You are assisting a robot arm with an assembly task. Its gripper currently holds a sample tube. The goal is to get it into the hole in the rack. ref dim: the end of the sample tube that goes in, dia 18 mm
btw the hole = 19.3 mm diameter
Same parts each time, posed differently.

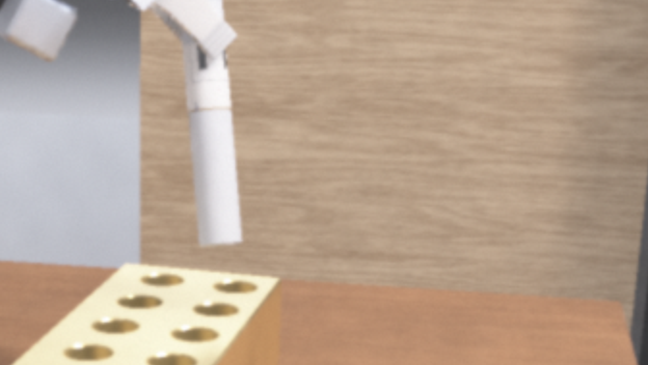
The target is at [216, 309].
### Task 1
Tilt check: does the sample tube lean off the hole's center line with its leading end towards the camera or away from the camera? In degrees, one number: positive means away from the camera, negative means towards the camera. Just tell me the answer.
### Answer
-17
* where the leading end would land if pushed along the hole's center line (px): [219, 306]

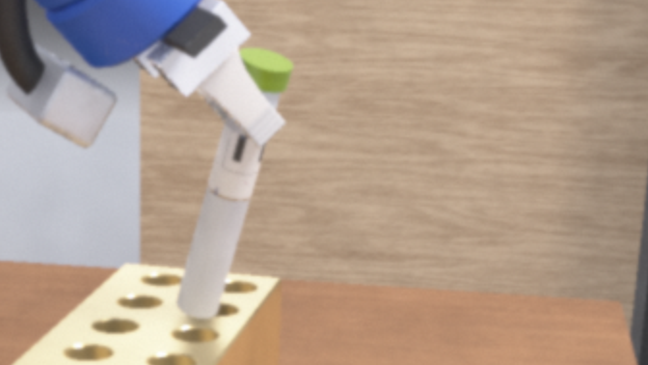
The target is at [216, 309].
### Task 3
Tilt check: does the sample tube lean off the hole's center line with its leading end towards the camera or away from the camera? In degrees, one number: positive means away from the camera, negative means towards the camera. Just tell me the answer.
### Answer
11
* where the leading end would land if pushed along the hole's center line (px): [195, 314]

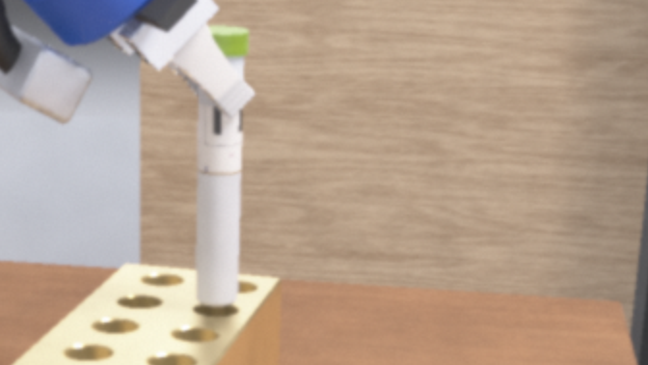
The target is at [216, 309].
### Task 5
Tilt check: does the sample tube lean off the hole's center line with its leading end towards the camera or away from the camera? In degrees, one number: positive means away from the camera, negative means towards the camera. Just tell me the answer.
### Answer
0
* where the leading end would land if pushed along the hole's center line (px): [216, 309]

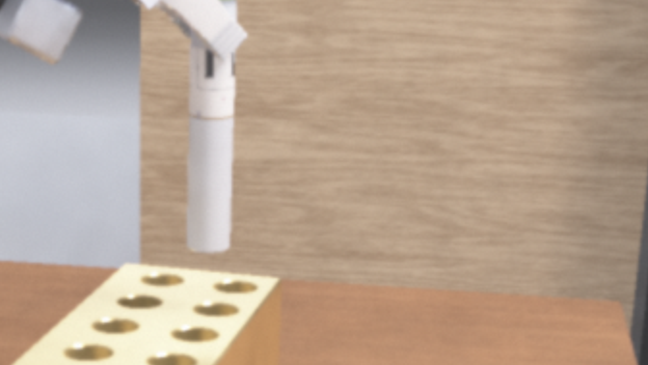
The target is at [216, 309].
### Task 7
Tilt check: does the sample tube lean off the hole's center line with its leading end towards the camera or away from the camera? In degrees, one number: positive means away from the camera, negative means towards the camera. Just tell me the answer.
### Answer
1
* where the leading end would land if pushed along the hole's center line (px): [206, 310]

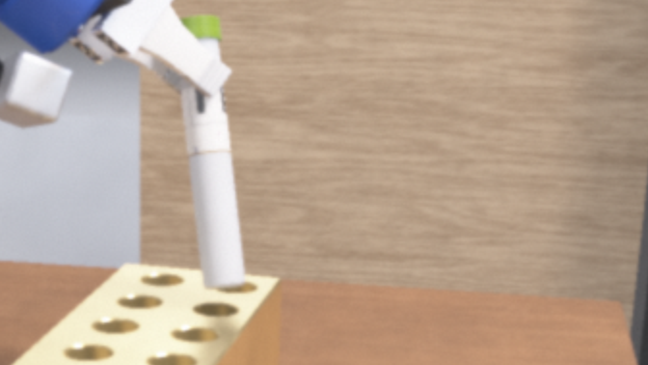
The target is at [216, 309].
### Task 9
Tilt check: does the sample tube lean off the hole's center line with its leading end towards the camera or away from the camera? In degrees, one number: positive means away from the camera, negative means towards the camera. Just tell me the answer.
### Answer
-20
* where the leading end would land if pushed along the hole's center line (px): [224, 308]

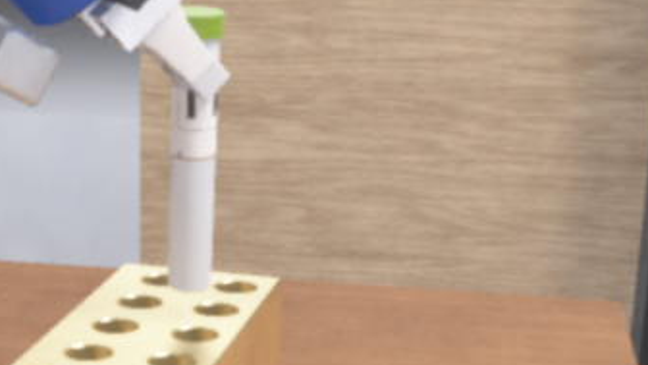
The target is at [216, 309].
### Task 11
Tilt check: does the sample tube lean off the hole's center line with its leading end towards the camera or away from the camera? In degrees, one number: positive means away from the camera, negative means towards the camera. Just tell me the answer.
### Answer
2
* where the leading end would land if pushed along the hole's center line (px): [188, 317]
